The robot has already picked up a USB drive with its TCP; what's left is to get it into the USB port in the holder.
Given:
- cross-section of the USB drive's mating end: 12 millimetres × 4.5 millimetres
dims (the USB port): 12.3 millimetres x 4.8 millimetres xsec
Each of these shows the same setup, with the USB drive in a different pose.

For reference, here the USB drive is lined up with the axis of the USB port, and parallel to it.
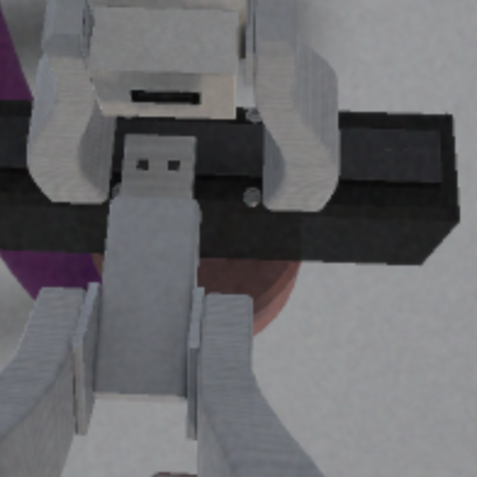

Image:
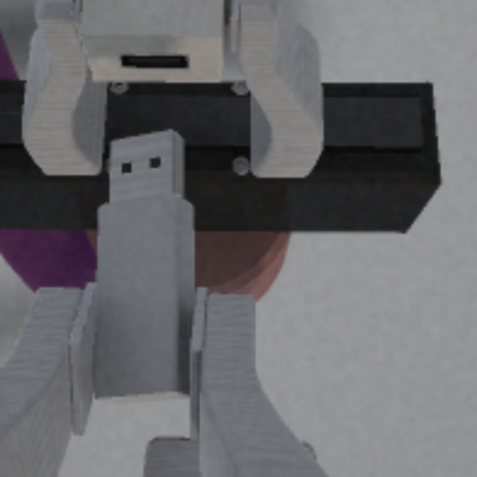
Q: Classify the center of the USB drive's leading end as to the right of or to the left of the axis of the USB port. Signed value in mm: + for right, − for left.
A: -0.5

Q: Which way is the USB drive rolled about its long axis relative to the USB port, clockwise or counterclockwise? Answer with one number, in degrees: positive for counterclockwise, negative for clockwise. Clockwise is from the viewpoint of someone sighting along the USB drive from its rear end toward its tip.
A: 22

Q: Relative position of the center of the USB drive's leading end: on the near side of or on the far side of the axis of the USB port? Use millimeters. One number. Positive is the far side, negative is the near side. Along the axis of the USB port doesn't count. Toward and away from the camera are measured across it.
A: -4.1

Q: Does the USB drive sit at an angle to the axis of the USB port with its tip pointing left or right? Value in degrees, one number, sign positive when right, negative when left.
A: -2
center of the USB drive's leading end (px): [147, 139]
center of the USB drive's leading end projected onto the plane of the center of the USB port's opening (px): [152, 50]
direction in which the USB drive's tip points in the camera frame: [-0.03, -0.90, 0.44]

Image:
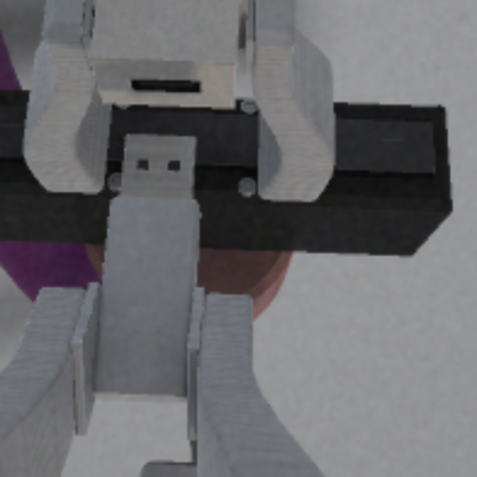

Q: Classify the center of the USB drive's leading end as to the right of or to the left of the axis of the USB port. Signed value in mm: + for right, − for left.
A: 0.0

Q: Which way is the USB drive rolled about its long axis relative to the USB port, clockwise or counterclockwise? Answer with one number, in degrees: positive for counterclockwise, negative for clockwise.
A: 0

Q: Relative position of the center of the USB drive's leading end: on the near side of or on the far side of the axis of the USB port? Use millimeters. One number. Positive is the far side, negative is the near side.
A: 0.0

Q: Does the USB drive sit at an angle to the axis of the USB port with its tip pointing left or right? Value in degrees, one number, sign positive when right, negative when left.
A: 0
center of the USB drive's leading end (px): [161, 139]
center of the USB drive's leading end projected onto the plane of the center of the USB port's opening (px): [165, 85]
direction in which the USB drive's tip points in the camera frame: [0.04, -0.89, 0.45]

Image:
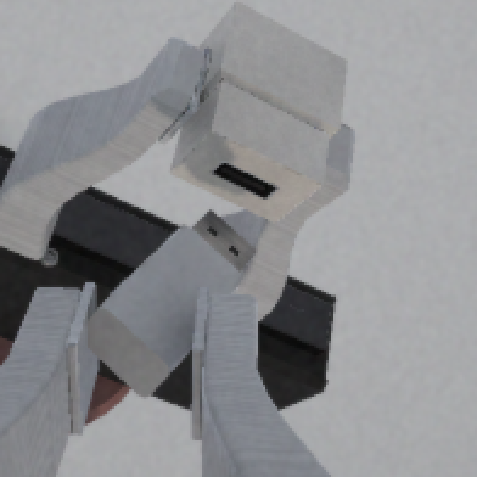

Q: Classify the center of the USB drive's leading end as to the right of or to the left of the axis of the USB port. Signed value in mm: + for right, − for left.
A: -1.2

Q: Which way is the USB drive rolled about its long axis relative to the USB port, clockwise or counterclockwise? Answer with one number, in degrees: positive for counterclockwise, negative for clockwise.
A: 2

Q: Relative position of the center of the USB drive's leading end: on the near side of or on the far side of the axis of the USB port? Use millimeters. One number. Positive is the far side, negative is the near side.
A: 4.2

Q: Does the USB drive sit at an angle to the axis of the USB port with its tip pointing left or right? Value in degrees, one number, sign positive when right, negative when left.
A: 16
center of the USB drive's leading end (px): [227, 237]
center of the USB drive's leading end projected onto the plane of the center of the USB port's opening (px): [236, 191]
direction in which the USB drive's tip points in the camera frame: [0.36, -0.25, 0.90]

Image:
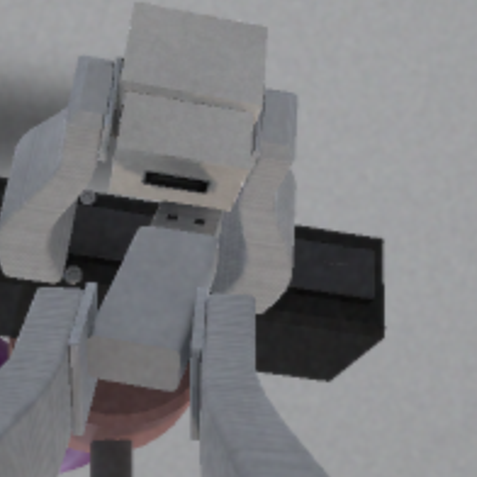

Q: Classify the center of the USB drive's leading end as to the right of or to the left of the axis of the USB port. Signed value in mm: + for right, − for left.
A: 3.6

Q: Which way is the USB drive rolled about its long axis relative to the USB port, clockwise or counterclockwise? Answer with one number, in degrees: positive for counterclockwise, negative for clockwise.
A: 12

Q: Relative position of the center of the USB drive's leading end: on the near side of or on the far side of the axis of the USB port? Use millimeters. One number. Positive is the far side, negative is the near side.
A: 1.8

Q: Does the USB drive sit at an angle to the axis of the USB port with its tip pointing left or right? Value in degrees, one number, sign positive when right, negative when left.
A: 9
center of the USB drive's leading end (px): [191, 214]
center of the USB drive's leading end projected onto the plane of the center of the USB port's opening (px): [194, 188]
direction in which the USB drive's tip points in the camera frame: [0.17, -0.39, 0.91]

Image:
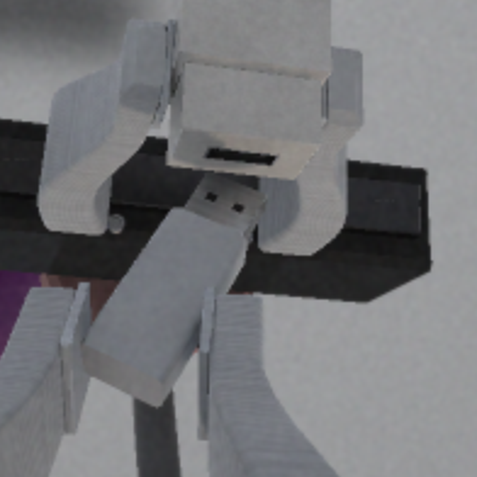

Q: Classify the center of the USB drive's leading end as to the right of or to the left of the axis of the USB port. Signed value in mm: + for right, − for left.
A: -0.6

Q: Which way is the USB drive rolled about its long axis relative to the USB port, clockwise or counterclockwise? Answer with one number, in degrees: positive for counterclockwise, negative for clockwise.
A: 12

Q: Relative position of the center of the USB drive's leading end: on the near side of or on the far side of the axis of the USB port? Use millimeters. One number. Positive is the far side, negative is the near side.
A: 4.3

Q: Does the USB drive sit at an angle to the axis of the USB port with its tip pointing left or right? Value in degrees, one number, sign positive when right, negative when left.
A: 22
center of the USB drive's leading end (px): [236, 190]
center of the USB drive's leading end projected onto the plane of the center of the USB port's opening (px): [237, 165]
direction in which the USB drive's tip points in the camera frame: [0.42, -0.57, 0.71]

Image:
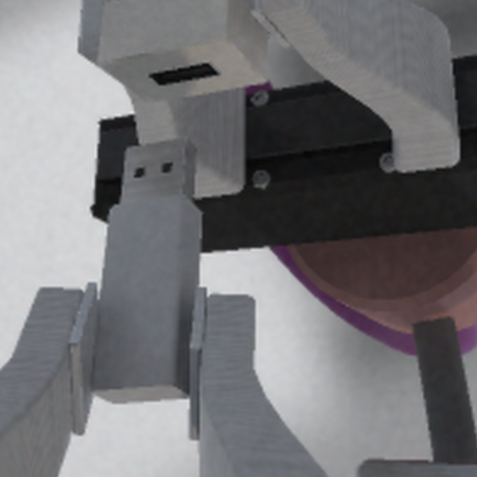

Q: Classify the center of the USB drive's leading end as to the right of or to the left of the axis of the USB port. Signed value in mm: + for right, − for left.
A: -3.0

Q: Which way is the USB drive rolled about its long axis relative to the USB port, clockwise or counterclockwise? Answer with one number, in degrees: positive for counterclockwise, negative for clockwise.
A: -2

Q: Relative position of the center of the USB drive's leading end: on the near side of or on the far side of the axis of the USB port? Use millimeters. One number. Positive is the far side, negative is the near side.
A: 5.0

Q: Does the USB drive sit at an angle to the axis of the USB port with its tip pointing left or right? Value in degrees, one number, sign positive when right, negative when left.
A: 0
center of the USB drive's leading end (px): [161, 147]
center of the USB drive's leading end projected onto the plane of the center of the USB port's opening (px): [166, 85]
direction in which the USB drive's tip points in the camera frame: [0.03, -0.84, 0.55]

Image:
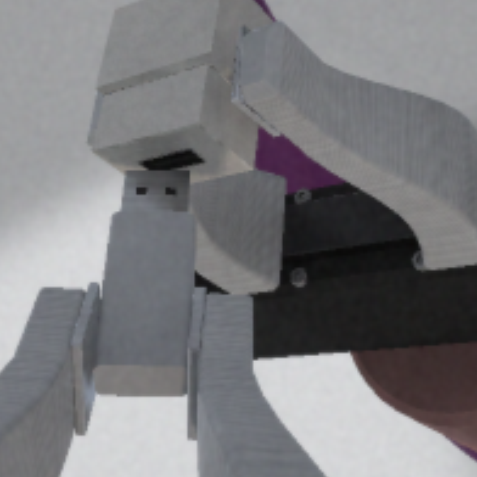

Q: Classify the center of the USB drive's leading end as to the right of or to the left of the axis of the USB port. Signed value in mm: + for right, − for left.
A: -2.0

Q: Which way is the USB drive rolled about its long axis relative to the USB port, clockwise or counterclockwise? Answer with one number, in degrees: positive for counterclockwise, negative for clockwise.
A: -35

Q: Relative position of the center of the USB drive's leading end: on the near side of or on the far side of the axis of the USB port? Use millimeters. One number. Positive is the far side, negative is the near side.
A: 1.7

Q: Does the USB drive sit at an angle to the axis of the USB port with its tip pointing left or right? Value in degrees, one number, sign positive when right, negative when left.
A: -4
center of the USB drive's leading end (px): [158, 178]
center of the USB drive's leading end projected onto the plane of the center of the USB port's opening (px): [160, 164]
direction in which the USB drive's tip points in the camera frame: [0.00, -0.63, 0.78]
